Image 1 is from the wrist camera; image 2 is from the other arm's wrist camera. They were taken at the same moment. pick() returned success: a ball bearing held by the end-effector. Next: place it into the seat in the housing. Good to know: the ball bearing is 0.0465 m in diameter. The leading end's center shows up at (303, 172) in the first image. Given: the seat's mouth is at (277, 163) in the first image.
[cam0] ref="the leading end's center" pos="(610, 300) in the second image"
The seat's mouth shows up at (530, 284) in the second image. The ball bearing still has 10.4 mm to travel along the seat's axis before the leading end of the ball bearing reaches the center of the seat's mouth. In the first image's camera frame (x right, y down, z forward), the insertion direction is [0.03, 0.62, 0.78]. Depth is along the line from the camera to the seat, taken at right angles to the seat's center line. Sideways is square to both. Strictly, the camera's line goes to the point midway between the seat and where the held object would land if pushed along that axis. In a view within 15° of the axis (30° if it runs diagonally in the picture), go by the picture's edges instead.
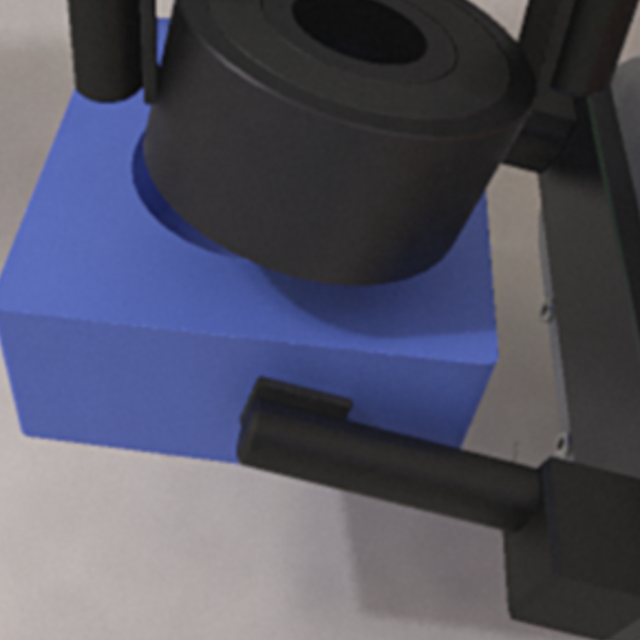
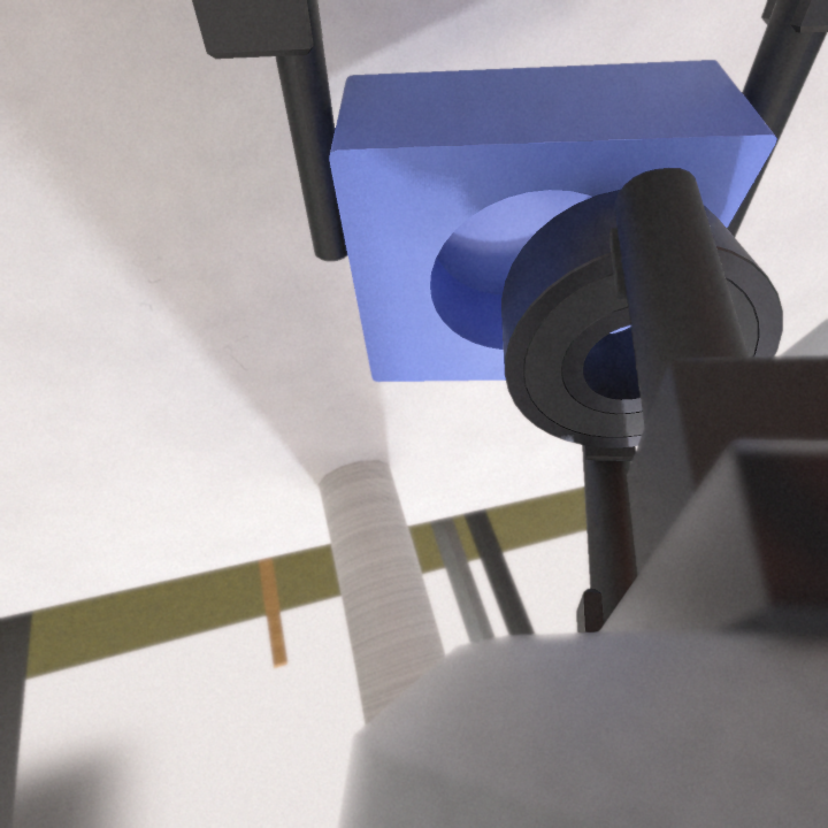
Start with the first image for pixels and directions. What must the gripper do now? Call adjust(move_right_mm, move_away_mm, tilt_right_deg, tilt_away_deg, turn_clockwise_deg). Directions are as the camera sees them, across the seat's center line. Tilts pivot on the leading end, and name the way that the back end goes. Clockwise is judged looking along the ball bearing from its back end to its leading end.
adjust(-4.1, 15.4, -12, -4, 0)
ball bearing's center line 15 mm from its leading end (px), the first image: (340, 77)
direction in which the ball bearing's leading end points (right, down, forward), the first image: [-0.20, 0.64, 0.74]
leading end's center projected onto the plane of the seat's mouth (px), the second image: (601, 268)
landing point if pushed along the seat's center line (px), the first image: (296, 228)

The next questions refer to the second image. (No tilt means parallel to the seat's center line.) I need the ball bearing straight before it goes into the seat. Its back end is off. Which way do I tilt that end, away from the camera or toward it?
Away from the camera.
